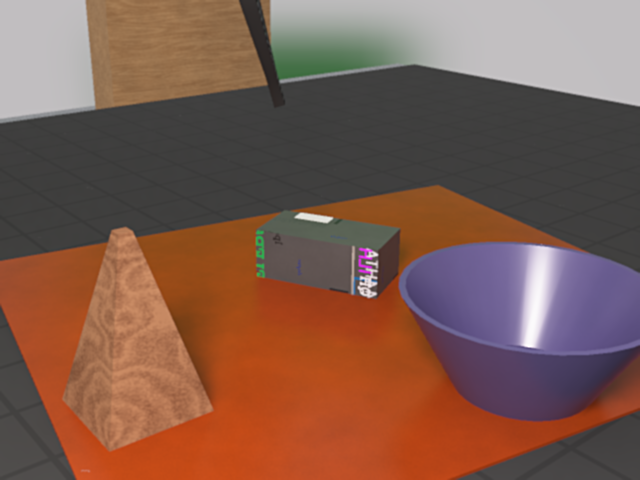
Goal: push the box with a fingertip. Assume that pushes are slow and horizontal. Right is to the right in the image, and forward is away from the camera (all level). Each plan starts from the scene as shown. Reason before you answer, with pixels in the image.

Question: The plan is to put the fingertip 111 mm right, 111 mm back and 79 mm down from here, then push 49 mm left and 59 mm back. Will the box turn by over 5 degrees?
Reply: Center of mass: (328, 252)
Path: (424, 243) to (362, 275)
Looking along the push, its line passes 30 mm left of the center of mass.
Pushing on the left turns it clockwise.
Answer: Yes.

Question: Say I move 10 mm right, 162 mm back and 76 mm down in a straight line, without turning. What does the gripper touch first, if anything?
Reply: Path of the gripper's tip: (279, 104) to (284, 267)
Height above the table: 87 mm to 10 mm
After 123 mm, a finger hits the box at (281, 212).
Answer: The box

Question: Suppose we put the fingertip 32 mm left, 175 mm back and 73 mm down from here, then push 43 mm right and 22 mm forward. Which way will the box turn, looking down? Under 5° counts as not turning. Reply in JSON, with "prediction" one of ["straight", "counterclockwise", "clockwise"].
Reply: Center of mass: (328, 252)
Path: (220, 270) to (286, 257)
Looking along the push, its line passes 12 mm left of the center of mass.
Pushing on the left turns it clockwise.
Answer: {"prediction": "clockwise"}

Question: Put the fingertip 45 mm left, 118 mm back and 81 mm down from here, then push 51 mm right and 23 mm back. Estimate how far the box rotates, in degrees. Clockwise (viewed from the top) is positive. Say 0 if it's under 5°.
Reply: Center of mass: (328, 252)
Path: (211, 248) to (280, 260)
Looking along the push, its line passes 3 mm right of the center of mass.
That leaves almost no lever to turn it.
Answer: 0

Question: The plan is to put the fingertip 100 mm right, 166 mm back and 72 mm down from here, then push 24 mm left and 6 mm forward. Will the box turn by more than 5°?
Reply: Center of mass: (328, 252)
Path: (418, 264) to (381, 261)
Looking along the push, its line passes 1 mm right of the center of mass.
That leaves almost no lever to turn it.
Answer: No.

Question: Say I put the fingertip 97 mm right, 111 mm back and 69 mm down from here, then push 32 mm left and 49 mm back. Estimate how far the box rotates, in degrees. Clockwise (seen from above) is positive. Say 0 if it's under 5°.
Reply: Center of mass: (328, 252)
Path: (406, 231) to (365, 256)
Looking along the push, its line passes 25 mm left of the center of mass.
Pushing on the left turns it clockwise.
Answer: 27

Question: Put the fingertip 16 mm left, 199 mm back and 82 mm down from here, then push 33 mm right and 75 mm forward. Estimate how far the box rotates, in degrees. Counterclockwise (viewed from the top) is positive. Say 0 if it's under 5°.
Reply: Center of mass: (328, 252)
Path: (242, 297) to (297, 253)
Looking along the push, its line passes 31 mm left of the center of mass.
Pushing on the left turns it clockwise.
Answer: -42
